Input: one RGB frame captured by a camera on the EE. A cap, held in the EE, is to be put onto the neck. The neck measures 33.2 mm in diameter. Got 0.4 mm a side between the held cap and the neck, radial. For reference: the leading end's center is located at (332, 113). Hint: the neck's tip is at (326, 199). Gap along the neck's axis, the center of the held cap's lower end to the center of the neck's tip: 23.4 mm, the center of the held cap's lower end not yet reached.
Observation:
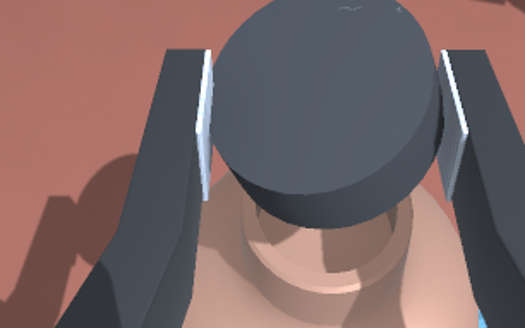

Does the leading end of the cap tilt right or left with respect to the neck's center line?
Right

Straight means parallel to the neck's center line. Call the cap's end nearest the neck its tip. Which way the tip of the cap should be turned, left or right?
It should be turned to the left.

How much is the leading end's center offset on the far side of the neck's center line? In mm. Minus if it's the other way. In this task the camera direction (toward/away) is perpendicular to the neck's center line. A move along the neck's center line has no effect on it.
0.9

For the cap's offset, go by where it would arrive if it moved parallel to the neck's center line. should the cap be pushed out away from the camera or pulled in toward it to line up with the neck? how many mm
pulled in toward the camera, 0.9 mm

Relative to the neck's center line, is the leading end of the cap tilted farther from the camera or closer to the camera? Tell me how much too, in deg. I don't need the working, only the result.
Farther, 9 deg

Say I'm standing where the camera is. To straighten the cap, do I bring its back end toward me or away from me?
Away

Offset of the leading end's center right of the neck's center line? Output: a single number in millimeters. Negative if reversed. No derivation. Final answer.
0.2

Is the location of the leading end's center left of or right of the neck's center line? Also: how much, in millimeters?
Right, 0.2 mm

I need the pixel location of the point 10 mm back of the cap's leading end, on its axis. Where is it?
(317, 80)

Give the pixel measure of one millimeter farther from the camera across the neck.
4.9

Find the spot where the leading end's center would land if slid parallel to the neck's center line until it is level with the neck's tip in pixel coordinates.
(327, 195)

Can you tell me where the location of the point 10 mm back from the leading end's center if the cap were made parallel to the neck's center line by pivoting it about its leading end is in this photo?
(335, 72)
